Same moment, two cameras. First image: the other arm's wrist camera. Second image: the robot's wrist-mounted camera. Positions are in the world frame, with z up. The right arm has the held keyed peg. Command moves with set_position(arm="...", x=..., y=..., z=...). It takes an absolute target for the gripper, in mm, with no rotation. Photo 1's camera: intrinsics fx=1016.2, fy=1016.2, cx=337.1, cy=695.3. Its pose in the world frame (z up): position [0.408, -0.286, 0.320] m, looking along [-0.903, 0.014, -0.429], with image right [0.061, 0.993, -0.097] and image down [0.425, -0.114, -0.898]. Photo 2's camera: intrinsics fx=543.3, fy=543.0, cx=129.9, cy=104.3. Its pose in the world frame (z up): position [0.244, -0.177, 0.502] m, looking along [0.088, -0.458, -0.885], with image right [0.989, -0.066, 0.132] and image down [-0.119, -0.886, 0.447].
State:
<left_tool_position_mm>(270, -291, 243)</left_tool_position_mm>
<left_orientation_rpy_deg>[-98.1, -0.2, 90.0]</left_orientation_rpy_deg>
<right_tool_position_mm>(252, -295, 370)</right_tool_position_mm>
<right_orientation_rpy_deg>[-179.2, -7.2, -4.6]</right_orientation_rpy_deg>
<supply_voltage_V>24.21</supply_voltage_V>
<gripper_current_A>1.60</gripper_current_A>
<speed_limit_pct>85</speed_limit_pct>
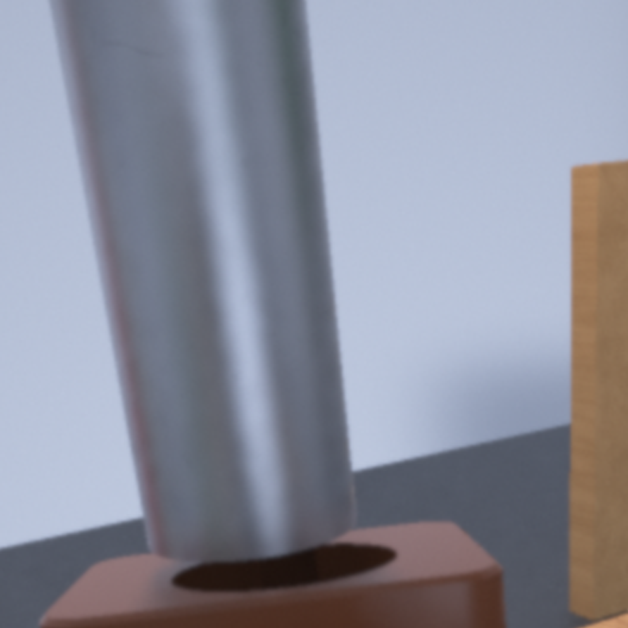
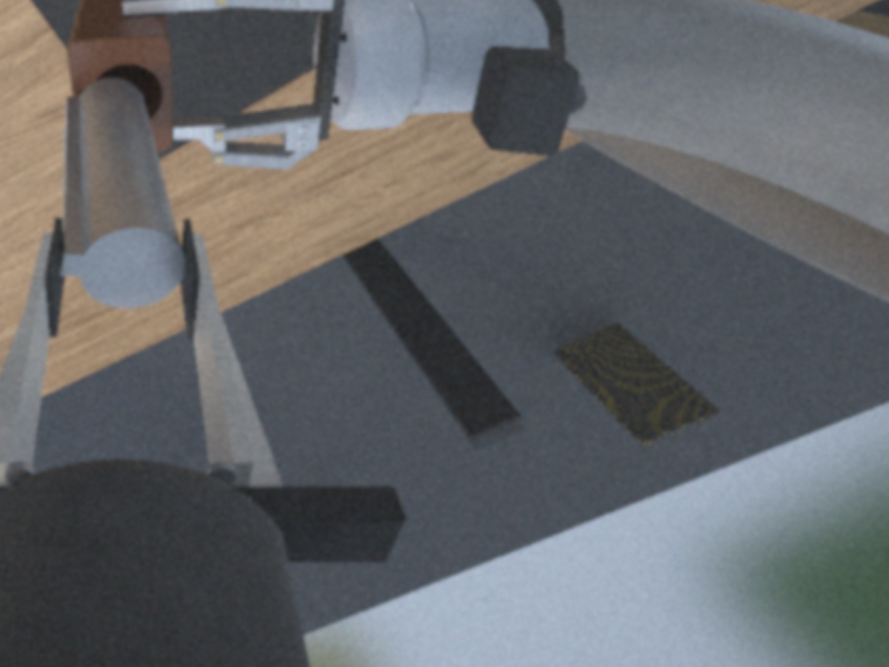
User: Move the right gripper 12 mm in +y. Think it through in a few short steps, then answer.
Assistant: Now at (252, -295, 370)
Move by (0, 12, 0)
x: 252 + 0 = 252
y: -295 + 12 = -283
z: 370 + 0 = 370
Answer: set_position(arm="right", x=252, y=-283, z=370)

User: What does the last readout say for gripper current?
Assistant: 1.60 A

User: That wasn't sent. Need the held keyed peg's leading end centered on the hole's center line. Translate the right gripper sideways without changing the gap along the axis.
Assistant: set_position(arm="right", x=260, y=-291, z=371)
